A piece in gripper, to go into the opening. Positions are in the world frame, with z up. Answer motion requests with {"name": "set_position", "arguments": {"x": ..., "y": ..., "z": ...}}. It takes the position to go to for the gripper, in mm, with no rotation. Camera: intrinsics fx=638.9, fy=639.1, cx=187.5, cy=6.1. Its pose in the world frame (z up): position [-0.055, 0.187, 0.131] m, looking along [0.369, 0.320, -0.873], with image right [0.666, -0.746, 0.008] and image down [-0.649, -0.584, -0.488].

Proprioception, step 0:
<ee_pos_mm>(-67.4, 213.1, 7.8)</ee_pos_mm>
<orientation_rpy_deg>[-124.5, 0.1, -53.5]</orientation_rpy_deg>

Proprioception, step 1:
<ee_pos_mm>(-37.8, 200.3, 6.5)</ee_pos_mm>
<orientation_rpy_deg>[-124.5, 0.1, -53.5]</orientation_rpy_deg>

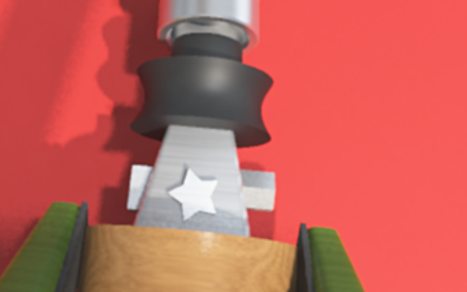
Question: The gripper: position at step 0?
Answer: (-67.4, 213.1, 7.8)

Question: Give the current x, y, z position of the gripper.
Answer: (-37.8, 200.3, 6.5)

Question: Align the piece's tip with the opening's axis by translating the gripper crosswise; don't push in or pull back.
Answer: {"name": "set_position", "arguments": {"x": -37.8, "y": 200.3, "z": 7.0}}
